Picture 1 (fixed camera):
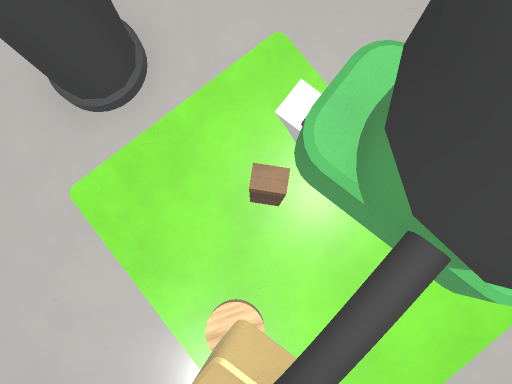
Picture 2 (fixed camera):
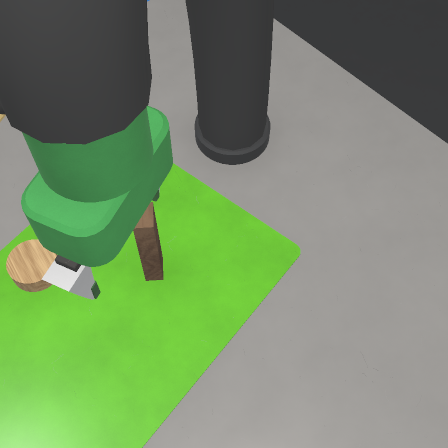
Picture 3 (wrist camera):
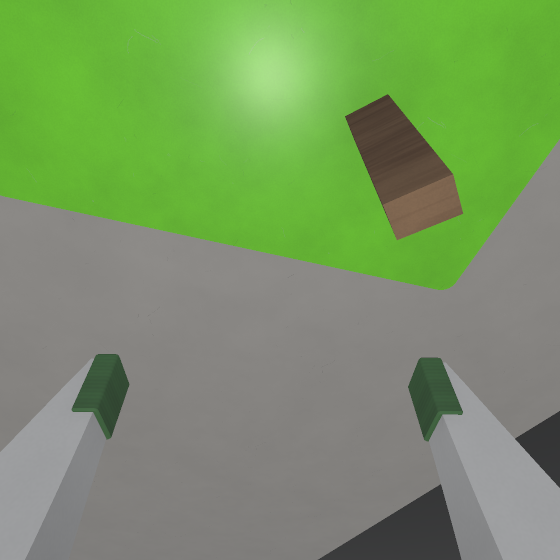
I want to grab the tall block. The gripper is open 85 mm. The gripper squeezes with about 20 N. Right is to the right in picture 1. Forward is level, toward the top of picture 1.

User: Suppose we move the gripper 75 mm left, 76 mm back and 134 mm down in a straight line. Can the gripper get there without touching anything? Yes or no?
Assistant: Yes
